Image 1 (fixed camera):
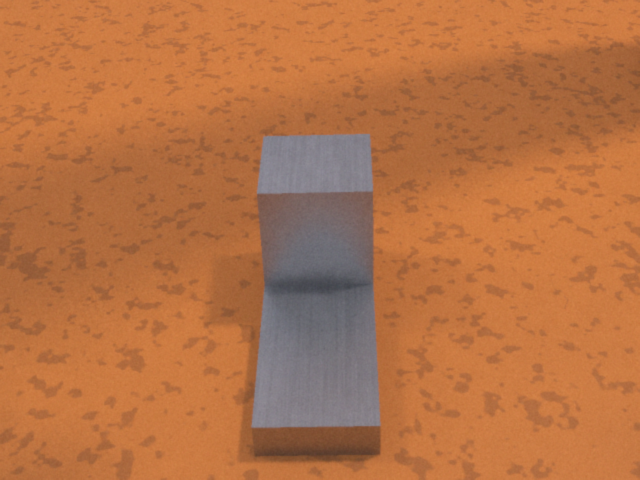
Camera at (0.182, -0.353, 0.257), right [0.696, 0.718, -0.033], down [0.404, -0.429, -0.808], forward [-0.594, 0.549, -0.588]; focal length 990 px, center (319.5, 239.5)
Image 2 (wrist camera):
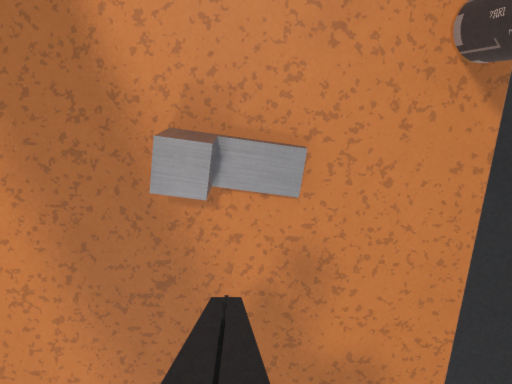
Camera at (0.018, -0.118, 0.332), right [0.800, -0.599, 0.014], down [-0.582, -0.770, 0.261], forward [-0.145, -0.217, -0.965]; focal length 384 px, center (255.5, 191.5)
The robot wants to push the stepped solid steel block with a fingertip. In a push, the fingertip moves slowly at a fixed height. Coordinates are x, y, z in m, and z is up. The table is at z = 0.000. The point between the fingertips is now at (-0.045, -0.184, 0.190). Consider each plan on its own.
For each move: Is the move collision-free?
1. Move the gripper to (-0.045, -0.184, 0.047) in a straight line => Yes
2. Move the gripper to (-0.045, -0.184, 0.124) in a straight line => Yes
